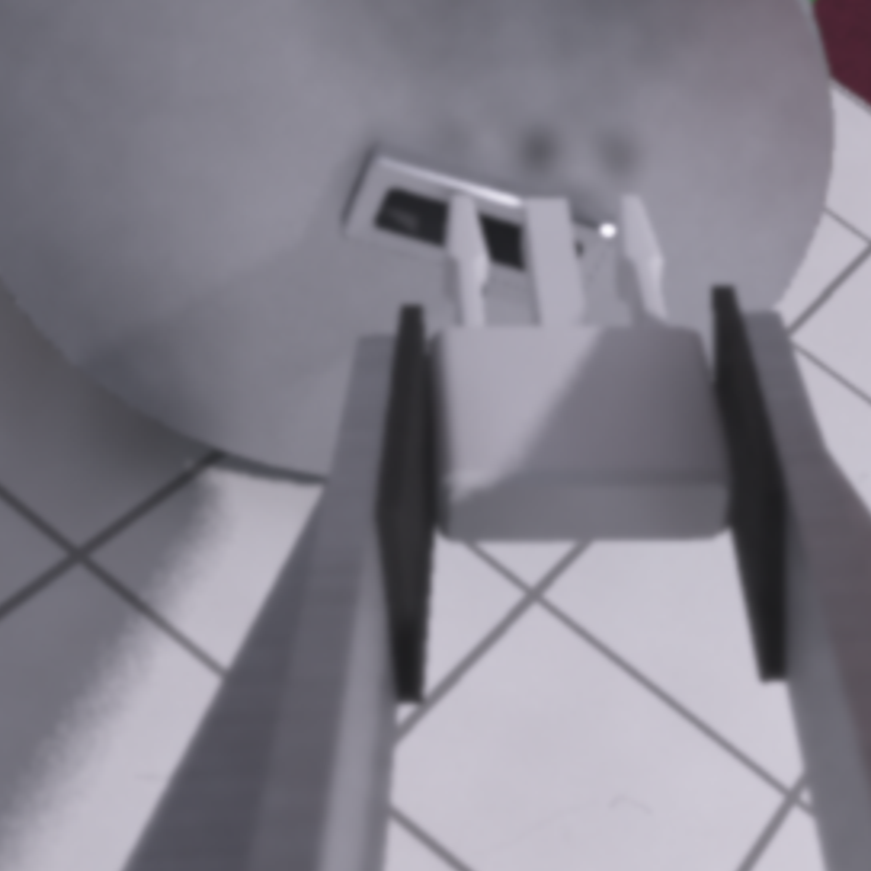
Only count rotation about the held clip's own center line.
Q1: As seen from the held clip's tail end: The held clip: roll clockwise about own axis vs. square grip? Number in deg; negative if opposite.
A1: 7

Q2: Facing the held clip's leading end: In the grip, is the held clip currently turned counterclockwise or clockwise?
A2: Counterclockwise
